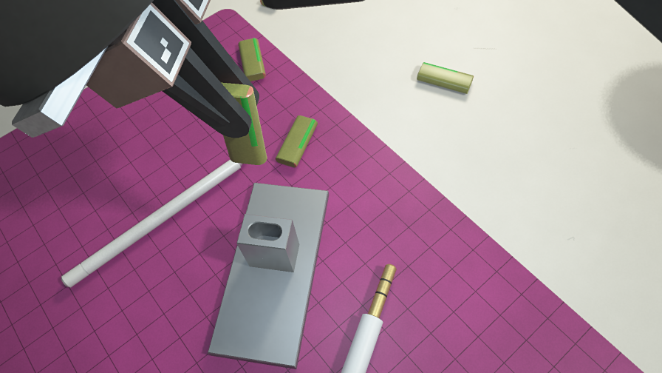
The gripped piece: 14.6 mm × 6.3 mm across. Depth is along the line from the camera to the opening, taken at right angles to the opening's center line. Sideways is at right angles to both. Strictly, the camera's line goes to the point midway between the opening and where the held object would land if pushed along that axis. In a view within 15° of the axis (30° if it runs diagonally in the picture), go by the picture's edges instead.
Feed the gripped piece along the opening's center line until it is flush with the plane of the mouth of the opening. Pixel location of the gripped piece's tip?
[274, 227]
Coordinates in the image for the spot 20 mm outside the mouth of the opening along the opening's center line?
[256, 212]
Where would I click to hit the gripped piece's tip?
[248, 158]
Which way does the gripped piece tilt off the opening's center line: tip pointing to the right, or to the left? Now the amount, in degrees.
4° left
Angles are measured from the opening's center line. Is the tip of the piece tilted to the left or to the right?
The tip is tilted to the left.
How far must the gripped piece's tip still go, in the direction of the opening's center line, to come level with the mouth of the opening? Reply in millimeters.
61.7 mm
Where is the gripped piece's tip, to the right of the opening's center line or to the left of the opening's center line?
right
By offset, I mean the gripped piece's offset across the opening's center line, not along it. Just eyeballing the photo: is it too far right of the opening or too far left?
It's too far right.
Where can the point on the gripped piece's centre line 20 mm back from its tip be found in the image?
[239, 121]
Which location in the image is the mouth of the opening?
[264, 231]
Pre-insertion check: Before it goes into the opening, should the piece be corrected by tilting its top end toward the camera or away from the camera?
Its top end should be tilted 6° toward the camera.
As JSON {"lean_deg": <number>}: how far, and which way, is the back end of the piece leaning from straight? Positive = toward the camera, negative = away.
{"lean_deg": -6}
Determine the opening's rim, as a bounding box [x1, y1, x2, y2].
[247, 222, 281, 239]
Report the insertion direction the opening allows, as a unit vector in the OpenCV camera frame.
[0.06, 0.50, 0.86]
